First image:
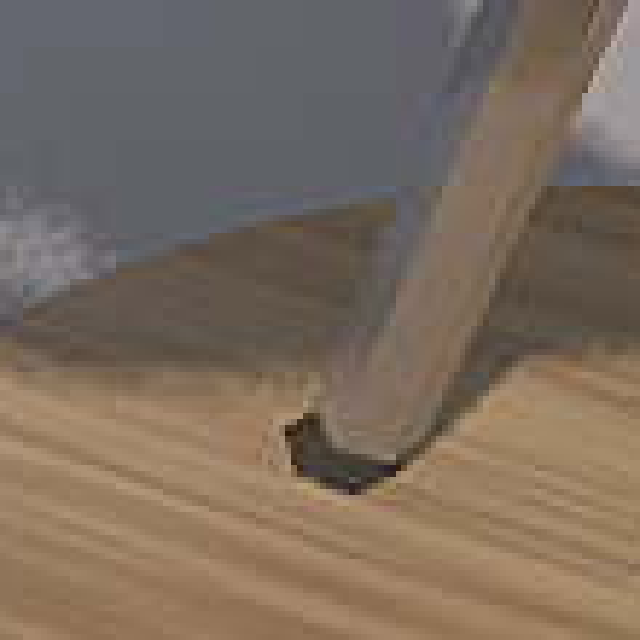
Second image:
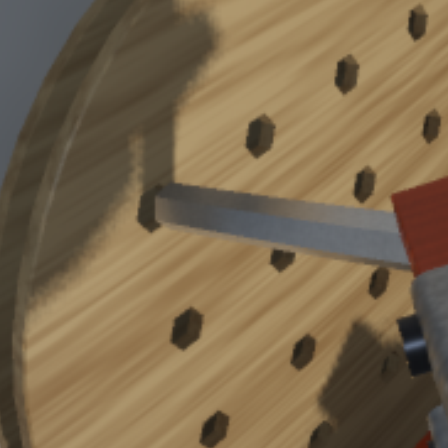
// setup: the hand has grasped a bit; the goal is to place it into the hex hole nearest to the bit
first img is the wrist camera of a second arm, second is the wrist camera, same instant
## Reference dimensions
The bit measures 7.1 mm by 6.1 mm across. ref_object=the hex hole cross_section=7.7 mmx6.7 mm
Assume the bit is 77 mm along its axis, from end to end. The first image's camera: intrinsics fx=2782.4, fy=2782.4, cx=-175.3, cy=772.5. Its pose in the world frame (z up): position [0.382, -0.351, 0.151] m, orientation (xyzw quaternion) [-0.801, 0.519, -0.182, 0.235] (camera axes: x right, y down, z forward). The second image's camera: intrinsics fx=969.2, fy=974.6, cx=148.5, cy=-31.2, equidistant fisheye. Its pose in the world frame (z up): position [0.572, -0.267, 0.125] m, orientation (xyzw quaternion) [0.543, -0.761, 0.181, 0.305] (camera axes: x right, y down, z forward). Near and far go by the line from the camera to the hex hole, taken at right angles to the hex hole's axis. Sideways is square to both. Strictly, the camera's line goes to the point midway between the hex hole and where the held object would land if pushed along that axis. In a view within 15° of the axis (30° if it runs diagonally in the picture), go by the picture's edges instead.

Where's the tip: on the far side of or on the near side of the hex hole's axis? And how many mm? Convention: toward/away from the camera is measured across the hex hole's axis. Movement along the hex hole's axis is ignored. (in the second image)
far side, 0.3 mm
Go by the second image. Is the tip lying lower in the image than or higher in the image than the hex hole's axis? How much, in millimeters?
higher, 1.1 mm
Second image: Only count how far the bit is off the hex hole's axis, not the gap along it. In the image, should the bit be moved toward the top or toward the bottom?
Bottom
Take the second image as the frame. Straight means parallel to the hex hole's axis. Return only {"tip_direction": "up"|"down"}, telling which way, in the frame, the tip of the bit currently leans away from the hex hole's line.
{"tip_direction": "down"}
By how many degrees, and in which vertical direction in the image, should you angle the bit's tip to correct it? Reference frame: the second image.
6° up
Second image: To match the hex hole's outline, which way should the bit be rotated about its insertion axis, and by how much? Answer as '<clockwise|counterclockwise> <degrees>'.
clockwise 8
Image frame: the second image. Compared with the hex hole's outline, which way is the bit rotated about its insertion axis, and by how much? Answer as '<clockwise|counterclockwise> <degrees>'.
counterclockwise 8
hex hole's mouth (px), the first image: [341, 448]
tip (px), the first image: [366, 425]
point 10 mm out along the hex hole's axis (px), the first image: [376, 335]
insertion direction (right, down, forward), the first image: [-0.05, 0.57, 0.82]
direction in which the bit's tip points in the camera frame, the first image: [-0.15, 0.59, 0.79]
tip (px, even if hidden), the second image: [167, 205]
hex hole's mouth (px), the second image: [155, 208]
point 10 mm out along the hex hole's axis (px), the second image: [202, 224]
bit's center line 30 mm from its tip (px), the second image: [336, 232]
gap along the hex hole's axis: 2.0 mm
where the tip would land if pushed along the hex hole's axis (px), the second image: [158, 202]
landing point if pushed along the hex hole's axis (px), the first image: [359, 447]
